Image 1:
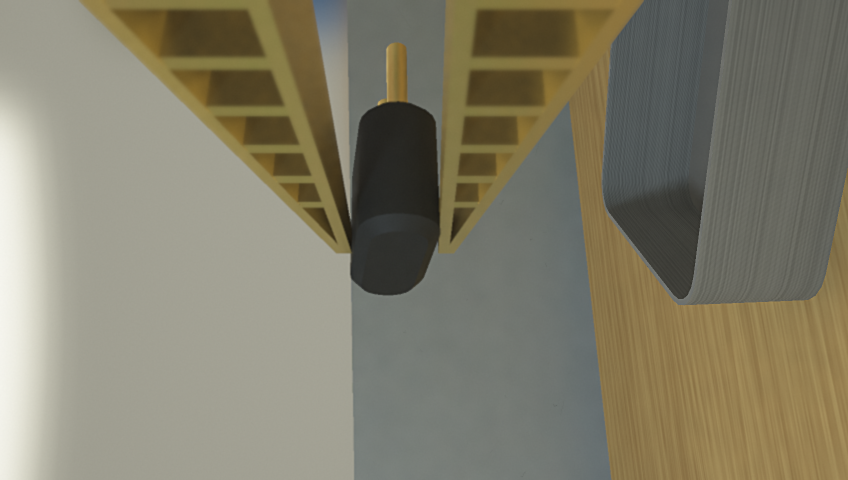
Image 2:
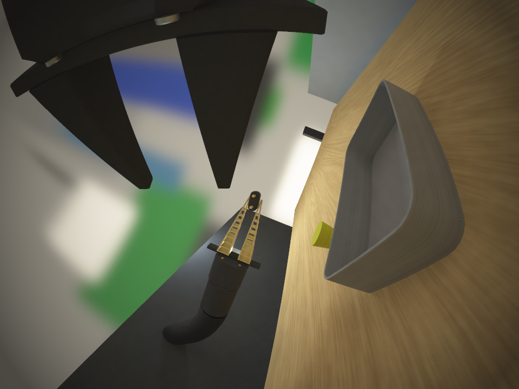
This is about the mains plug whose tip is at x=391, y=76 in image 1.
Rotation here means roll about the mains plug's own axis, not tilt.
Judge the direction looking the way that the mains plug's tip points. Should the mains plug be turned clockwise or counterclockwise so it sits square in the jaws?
counterclockwise
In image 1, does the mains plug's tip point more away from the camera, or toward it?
away
